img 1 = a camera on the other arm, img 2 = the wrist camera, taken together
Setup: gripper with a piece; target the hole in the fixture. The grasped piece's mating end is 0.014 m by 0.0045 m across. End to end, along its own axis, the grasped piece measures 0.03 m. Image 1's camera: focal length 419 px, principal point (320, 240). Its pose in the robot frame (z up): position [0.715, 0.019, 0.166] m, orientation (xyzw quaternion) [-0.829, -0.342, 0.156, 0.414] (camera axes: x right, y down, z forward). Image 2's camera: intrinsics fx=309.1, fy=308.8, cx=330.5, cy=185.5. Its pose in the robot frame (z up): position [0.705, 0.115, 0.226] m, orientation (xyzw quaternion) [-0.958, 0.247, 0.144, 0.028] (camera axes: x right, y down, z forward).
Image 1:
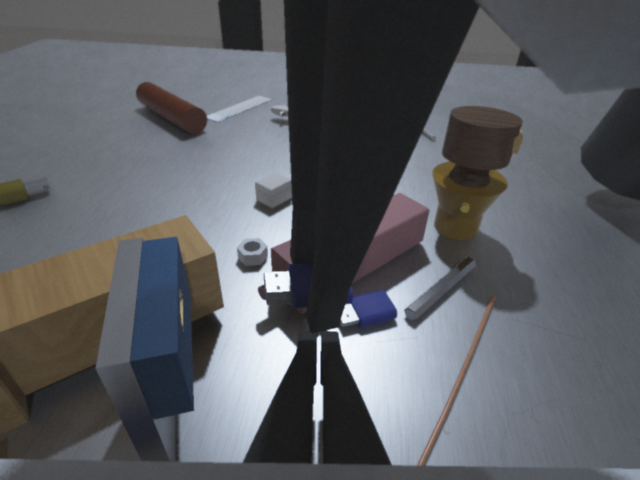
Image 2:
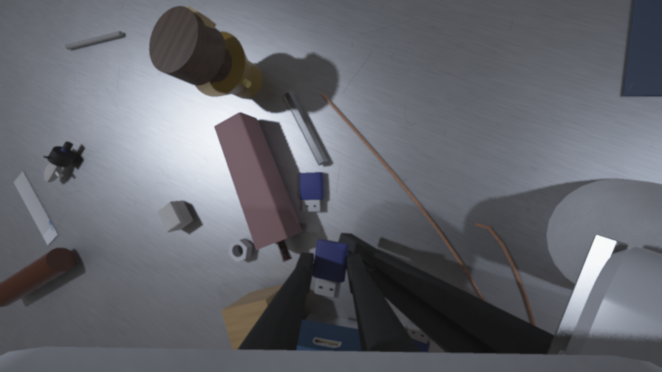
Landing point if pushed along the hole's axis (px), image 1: (179, 300)
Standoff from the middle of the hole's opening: 29.0 mm

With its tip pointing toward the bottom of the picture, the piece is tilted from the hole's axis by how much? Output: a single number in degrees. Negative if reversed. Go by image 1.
-7

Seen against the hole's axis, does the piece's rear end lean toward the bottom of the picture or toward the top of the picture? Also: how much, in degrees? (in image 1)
Down, 7°
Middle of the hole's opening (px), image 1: (181, 307)
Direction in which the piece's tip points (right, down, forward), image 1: [-0.98, 0.02, -0.21]

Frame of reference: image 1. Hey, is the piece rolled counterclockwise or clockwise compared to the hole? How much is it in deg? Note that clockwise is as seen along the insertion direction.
Counterclockwise, 1°
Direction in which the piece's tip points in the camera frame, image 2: [-0.13, 0.99, -0.04]
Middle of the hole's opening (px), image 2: (326, 342)
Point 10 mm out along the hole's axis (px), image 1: (211, 302)
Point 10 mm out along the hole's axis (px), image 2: (326, 325)

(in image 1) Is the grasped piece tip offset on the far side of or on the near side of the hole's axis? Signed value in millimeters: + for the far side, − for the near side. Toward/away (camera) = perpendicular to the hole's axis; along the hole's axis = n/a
-2.6

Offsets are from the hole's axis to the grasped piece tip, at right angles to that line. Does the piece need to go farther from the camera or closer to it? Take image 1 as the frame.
Farther from the camera, by 2.6 mm.
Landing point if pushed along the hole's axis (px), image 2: (324, 346)
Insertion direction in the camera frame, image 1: [-0.97, 0.14, -0.22]
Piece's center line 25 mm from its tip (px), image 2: (332, 250)
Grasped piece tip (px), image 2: (326, 295)
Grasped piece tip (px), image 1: (265, 286)
